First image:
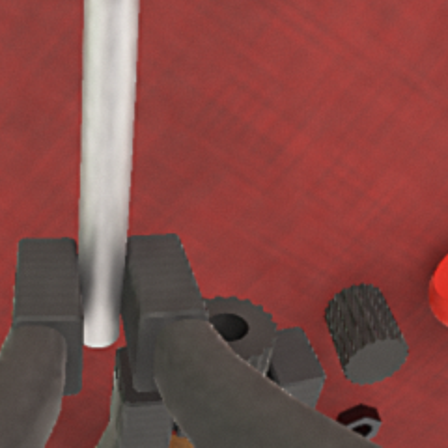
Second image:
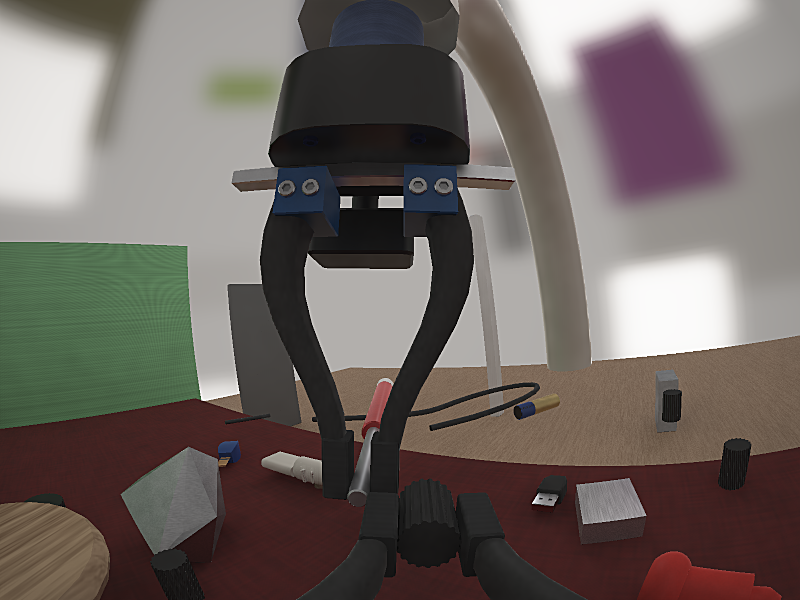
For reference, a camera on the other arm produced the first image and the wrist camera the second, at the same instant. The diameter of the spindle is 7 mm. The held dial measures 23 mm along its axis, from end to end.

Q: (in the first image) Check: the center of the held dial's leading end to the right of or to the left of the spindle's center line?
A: Right
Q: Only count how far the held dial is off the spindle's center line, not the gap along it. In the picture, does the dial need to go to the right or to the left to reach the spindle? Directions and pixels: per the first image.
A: It needs to go to the left.
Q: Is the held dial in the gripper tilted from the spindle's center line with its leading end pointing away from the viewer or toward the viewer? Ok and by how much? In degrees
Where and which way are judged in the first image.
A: 0 degrees
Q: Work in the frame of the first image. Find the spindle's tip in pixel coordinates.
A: (97, 334)
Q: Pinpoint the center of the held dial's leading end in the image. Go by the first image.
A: (227, 327)
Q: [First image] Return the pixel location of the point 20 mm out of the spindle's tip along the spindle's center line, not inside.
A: (92, 407)
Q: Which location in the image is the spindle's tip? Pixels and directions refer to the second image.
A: (357, 499)
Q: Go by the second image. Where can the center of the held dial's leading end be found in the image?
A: (425, 500)
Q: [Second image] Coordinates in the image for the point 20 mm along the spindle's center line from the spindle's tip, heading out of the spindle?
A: (348, 535)
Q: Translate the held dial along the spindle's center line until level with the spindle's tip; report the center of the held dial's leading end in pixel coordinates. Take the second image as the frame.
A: (425, 500)
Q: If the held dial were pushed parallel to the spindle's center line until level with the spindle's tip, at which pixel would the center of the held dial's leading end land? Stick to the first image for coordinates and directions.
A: (227, 326)
